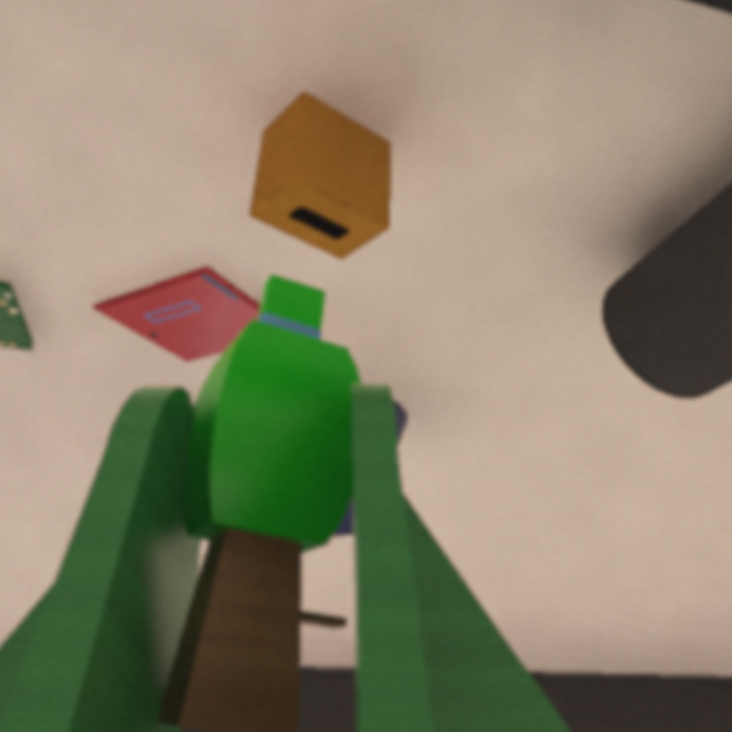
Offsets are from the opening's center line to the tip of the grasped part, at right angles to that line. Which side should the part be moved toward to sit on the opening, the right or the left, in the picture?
right
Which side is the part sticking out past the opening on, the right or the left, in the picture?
left
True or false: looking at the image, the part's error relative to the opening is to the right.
False
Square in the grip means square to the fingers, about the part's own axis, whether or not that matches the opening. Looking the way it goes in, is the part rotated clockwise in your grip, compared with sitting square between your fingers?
Yes
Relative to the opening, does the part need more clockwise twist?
Yes.
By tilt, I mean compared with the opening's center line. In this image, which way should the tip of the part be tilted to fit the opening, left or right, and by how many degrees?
Left, 2 degrees
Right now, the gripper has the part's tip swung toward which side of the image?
Right
